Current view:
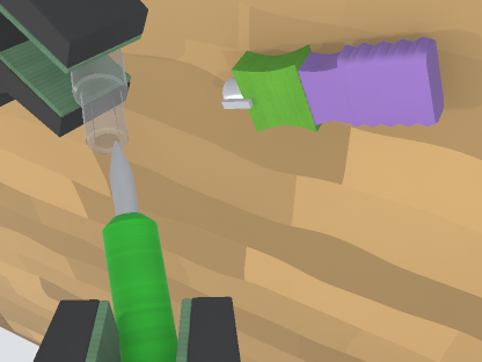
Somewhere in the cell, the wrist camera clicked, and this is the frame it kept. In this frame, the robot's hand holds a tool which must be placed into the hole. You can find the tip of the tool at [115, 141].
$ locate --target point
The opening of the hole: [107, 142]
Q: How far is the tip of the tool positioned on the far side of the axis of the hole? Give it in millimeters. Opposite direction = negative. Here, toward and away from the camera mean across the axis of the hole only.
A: -3
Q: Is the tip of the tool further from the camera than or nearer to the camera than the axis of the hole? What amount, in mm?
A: nearer, 3 mm
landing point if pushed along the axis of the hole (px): [114, 133]
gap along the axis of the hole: 2 mm
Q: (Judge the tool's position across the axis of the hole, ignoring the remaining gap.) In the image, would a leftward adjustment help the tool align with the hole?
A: Yes
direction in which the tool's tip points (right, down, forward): [-0.21, -0.95, 0.23]
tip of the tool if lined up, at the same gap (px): [108, 150]
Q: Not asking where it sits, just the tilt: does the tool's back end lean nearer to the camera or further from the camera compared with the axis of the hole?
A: further
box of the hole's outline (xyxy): [95, 134, 119, 149]
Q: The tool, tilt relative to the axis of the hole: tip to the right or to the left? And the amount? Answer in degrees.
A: left, 1°
